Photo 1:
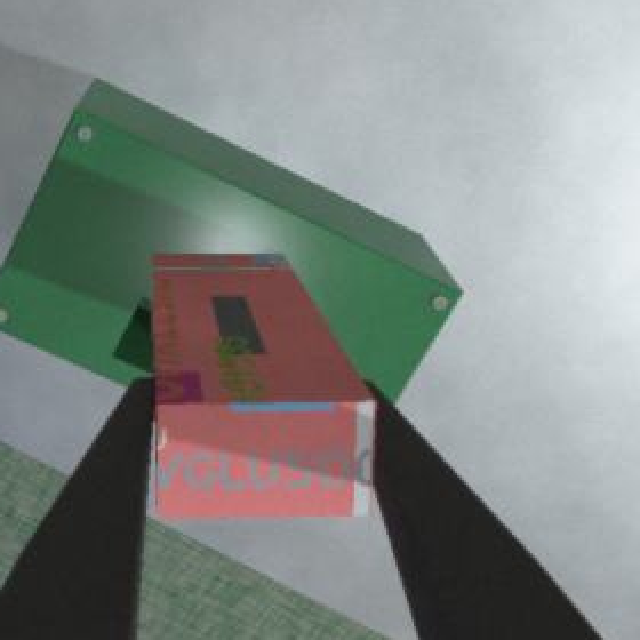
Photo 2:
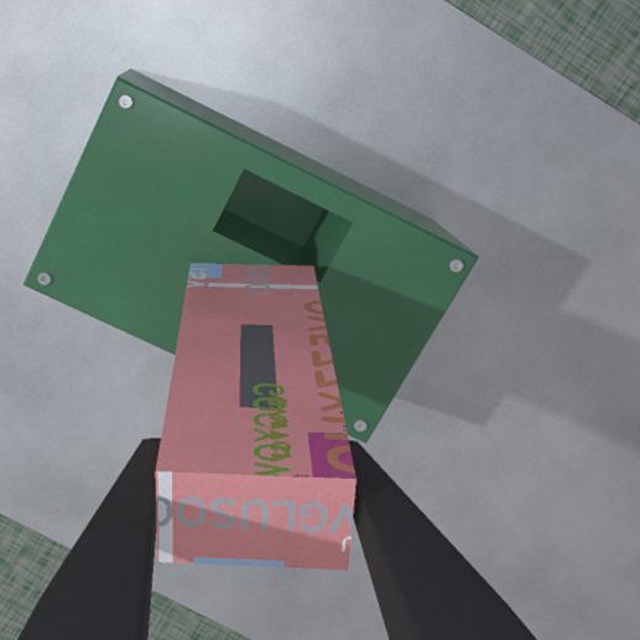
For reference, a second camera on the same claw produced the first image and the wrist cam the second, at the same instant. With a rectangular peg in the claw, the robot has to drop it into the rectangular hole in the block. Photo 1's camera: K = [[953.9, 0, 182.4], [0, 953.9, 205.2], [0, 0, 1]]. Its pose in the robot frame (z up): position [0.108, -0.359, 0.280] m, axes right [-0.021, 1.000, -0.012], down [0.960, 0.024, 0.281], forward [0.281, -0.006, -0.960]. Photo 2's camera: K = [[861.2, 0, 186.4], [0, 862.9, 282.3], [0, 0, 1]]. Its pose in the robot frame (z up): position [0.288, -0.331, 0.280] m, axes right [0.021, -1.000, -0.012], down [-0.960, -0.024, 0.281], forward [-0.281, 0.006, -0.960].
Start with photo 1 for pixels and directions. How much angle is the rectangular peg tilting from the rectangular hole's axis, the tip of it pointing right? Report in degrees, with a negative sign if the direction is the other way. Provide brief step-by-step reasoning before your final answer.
Tip at [217, 289]
50 mm back along its center line: [233, 346]
If it were straight, that would be at [222, 366]
The difference has a component of 11.3 px right
At about 4.19 px/mm, that's 11.3 / 4.19 = 2.7 mm
Its tail end leans asin(2.7 / 50) = 3° that way, so its tip points left
Answer: -3
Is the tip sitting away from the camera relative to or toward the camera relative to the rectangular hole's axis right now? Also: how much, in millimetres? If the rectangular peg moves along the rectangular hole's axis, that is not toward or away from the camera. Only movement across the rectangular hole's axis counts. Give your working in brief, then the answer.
Photo 1: tip at [217, 289], rectangular hole at [184, 352]
Photo 2: tip at [250, 296], rectangular hole at [282, 226]
Let g be the gap along the axis, d the offset away from photo 1's camera, and s the offset to the right in photo 1
s ≈ 10.1 mm
In photo 1 it looks -18.2 mm out along the axis: 0.42 g + 0.91 d - 0.04 s = -18.2
In photo 2 it looks 16.0 mm out along the axis: 0.24 g - 0.89 d - 0.39 s = 16.0
Solving: g = 3.9 mm, d = -21.4 mm
Answer: 21.4 mm toward
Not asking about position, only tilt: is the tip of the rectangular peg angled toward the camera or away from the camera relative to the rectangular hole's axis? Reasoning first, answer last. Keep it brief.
Tip at [217, 289]
50 mm back along its center line: [233, 346]
If it were straight, that would be at [222, 366]
The difference has a component of 19.3 px toward the camera
At about 3.84 px/mm, that's 19.3 / 3.84 = 5.0 mm
Its tail end leans asin(5.0 / 50) = 6° that way, so its tip points away from the camera
Answer: Away
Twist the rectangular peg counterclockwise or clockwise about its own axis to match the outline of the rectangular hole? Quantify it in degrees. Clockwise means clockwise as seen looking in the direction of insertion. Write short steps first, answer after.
Across its tip, its midline runs from [152, 290] to [282, 289]
Matched to the rectangular hole, that would run from [158, 262] to [275, 316]
So it's rolled about 26° counterclockwise
Answer: 26° clockwise
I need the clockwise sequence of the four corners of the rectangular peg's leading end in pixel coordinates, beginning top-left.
[151, 254], [283, 253], [281, 324], [152, 325]
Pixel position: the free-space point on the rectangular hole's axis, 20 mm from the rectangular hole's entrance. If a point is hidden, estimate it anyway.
[183, 383]
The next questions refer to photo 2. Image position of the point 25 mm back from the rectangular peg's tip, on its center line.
[251, 330]
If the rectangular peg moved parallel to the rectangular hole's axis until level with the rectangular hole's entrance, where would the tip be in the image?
[250, 293]
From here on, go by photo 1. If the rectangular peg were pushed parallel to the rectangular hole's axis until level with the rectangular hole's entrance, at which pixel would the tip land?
[217, 285]
